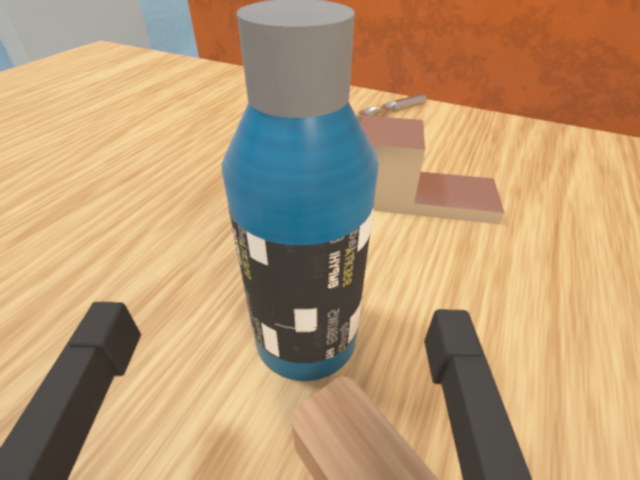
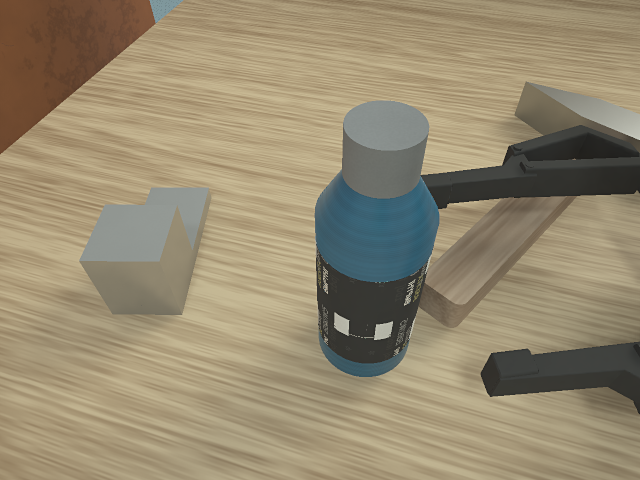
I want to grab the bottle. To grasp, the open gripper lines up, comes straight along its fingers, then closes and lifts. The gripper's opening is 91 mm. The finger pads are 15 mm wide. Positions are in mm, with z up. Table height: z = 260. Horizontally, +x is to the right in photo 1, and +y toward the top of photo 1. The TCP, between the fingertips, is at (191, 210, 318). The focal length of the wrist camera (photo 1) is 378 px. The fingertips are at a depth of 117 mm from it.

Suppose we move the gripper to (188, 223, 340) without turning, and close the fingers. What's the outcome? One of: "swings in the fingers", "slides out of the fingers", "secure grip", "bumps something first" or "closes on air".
slides out of the fingers
